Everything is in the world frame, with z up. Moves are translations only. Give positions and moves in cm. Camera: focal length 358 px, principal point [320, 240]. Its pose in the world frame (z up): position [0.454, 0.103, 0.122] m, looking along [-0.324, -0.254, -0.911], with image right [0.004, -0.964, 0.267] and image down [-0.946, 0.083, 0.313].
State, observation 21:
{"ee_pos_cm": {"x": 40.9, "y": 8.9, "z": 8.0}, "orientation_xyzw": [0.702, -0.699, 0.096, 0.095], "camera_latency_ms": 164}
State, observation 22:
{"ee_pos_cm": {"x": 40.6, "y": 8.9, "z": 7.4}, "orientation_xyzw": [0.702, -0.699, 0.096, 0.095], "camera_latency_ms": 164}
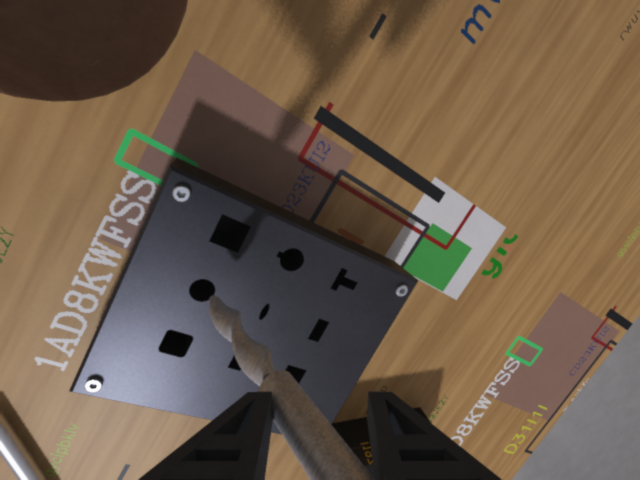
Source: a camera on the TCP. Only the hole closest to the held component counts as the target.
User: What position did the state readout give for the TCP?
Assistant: {"x": 40.6, "y": 8.9, "z": 7.4}
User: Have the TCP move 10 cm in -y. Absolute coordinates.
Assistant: {"x": 40.6, "y": -1.1, "z": 7.4}
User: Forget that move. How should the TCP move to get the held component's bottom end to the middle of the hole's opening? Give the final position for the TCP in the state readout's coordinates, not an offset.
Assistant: {"x": 40.5, "y": 9.3, "z": 6.2}
